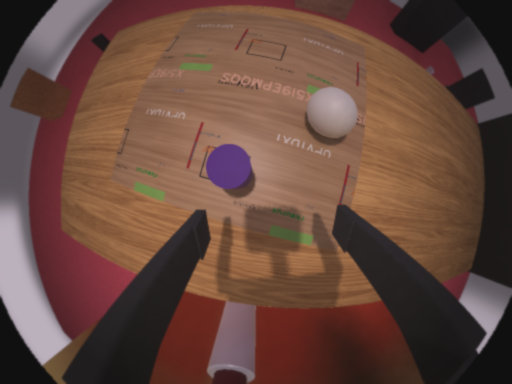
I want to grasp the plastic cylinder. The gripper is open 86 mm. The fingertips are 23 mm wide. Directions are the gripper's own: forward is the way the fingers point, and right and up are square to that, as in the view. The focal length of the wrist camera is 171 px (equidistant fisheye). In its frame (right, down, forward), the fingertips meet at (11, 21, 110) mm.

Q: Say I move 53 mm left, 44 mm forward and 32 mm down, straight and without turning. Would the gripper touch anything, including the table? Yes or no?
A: No

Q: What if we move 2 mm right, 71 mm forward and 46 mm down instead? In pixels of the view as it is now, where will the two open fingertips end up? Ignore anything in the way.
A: (230, 227) and (304, 224)

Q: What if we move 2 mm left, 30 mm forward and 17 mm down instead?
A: (217, 223) and (315, 220)

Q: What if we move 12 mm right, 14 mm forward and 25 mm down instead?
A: (232, 241) and (335, 236)

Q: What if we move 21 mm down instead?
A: (213, 248) and (329, 243)

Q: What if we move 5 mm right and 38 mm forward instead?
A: (224, 201) and (322, 198)

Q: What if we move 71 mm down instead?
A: (223, 290) and (317, 285)

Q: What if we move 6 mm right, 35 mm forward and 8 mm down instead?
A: (226, 212) and (323, 208)

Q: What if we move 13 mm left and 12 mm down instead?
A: (193, 238) and (314, 235)
